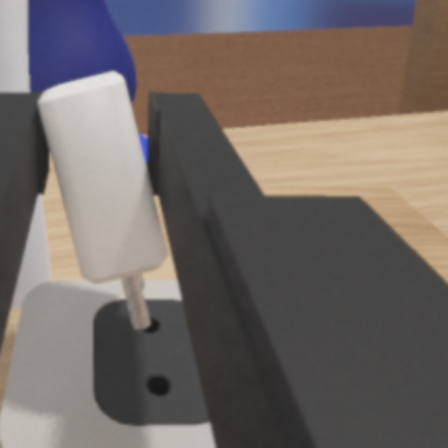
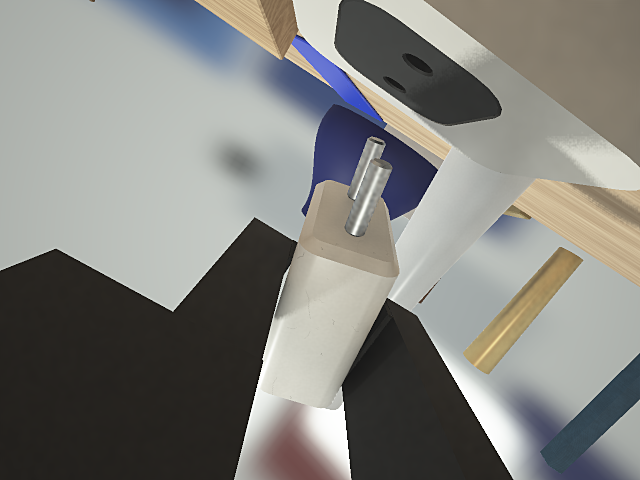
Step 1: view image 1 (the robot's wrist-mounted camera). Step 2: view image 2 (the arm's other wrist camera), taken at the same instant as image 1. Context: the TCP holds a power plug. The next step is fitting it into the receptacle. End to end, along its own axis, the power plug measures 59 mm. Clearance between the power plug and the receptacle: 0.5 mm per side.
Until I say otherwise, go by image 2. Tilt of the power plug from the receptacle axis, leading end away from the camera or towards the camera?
towards
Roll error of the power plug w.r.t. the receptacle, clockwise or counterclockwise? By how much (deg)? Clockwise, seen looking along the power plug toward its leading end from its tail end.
clockwise, 1°
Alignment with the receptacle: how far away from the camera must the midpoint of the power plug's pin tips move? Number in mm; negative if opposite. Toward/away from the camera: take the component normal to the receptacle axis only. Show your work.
Image 2: leading end at x=379, y=149, receptacle at x=404, y=76
Image 1: leading end at x=139, y=306, receptacle at x=153, y=352
Let g be the gap along the axis, d the offset away from image 2's camera, and s the offset to the right in image 2
s ≈ 3.8 mm
In image 2 it looks 13.5 mm out along the axis: 0.97 g + 0.26 d - 0.01 s = 13.5
In image 1 it looks 9.8 mm out along the axis: 0.72 g + 0.67 d - 0.18 s = 9.8
Solving: g = 13.7 mm, d = 0.9 mm
=> -0.9
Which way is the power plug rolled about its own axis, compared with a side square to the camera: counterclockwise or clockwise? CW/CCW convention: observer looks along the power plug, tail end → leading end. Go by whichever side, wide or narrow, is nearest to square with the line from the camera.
clockwise
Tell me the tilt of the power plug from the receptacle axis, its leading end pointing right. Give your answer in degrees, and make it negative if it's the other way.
-13
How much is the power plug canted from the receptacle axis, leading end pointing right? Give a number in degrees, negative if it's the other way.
-13
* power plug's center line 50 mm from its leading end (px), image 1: x=91, y=115
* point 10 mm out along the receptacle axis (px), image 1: x=154, y=319
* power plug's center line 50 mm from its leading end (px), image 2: x=310, y=323
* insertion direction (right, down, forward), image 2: [0.54, -0.81, -0.23]
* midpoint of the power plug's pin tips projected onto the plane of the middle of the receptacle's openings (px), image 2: x=420, y=88
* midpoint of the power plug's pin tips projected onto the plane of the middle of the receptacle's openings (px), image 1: x=138, y=351
